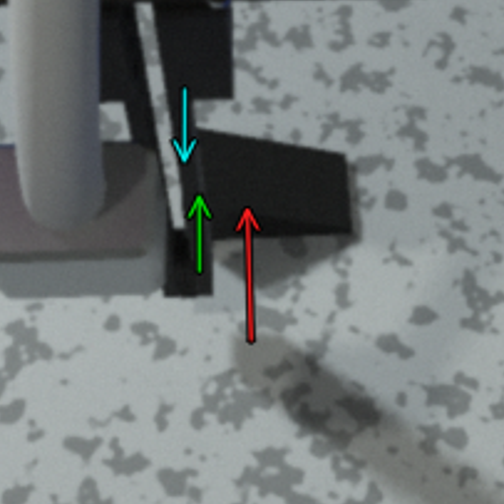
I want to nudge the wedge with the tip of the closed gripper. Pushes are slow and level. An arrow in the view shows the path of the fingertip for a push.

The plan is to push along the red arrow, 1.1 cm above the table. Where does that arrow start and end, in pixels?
From [251, 340] to [247, 209]

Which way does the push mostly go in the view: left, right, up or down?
up

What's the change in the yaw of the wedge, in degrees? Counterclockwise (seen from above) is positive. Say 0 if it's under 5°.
0
